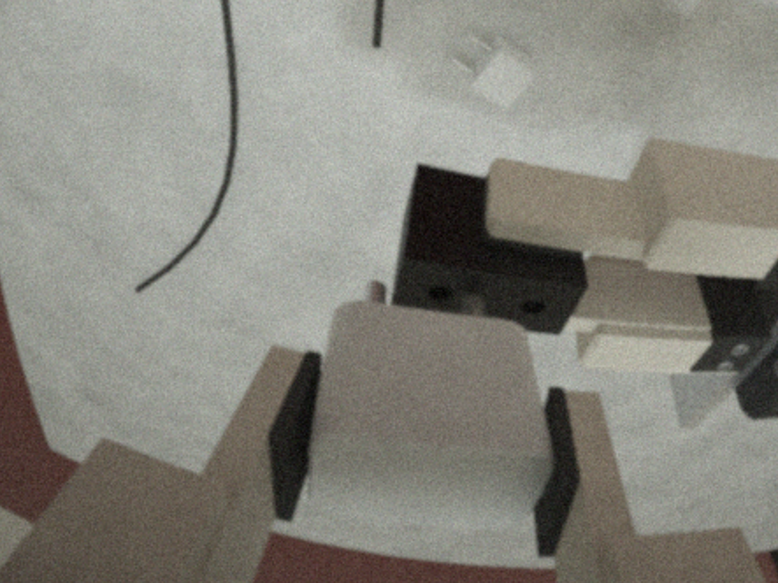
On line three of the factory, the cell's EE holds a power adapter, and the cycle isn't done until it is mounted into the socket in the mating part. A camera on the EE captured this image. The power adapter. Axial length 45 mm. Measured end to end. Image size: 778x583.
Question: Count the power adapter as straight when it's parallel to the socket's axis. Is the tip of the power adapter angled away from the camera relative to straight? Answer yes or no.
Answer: yes
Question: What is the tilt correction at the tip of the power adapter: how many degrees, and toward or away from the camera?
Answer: 11° toward the camera
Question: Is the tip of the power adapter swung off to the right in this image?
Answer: No.
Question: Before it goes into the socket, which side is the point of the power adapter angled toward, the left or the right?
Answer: It's angled toward the left.
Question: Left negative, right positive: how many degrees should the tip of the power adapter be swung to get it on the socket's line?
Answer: 4°
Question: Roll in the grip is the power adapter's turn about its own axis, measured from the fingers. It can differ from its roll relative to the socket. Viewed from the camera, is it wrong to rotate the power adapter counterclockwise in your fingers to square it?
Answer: No
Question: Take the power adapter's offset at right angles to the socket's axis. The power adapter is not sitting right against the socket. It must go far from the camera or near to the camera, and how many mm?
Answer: Far from the camera, by 4 mm.
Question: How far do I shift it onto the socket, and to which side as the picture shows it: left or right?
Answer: 12 mm to the right
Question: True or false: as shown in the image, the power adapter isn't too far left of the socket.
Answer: False
